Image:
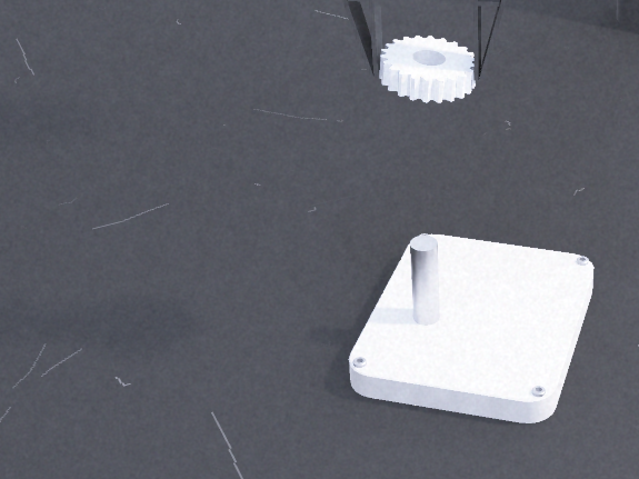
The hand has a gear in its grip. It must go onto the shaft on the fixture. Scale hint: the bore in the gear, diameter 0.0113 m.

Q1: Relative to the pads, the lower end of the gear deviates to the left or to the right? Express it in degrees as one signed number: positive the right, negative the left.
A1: -6
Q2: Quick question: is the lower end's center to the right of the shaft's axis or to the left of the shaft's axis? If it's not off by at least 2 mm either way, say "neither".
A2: Right
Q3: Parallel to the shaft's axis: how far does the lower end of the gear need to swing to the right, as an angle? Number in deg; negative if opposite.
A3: 6
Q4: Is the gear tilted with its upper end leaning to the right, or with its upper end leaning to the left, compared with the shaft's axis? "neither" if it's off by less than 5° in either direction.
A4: Right
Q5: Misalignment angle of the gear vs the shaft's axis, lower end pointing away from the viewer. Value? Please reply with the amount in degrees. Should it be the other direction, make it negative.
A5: 1
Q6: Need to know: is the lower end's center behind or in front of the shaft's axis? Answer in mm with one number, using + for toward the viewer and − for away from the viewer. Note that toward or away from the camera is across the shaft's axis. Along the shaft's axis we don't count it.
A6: -1
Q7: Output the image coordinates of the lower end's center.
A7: (427, 79)
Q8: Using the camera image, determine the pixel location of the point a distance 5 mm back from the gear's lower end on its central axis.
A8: (428, 65)
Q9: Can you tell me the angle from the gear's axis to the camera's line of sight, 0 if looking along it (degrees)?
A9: 62
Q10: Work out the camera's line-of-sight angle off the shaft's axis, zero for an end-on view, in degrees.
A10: 56
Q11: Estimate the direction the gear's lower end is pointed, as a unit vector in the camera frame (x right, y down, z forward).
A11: [-0.13, 0.79, 0.60]
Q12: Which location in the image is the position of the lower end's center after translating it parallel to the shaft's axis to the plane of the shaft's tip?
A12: (432, 241)
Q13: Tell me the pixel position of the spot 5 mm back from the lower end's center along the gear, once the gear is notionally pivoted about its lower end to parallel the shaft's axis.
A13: (426, 65)
